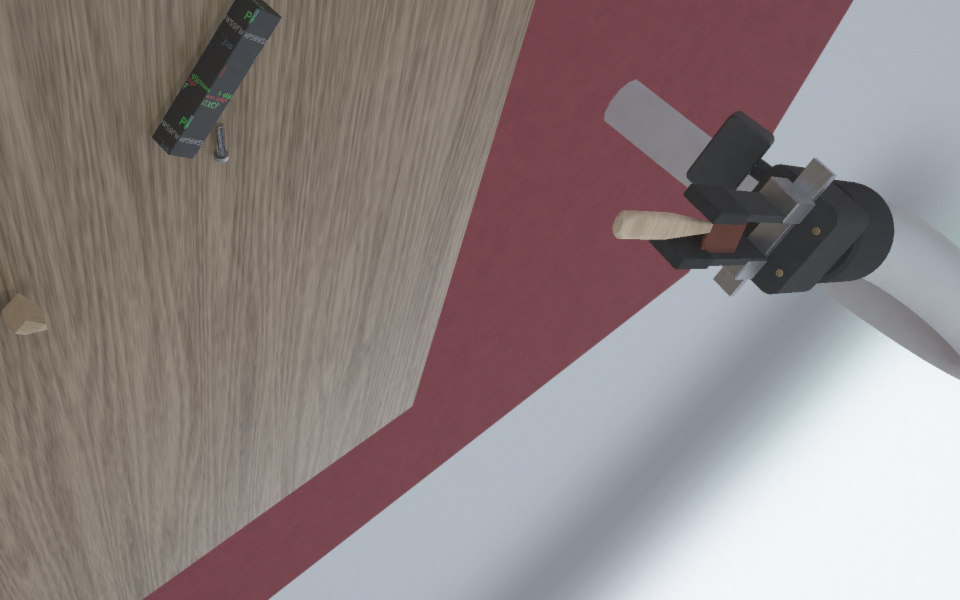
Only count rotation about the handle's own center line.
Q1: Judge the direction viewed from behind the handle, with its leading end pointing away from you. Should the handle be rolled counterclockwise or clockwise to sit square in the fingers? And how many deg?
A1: 17 degrees counterclockwise
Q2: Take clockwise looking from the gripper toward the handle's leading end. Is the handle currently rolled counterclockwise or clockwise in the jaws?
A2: clockwise
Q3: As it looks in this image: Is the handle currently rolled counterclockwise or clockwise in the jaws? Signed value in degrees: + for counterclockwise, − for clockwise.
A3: 17
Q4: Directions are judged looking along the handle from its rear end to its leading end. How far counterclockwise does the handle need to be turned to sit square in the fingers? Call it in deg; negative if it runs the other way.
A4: 17
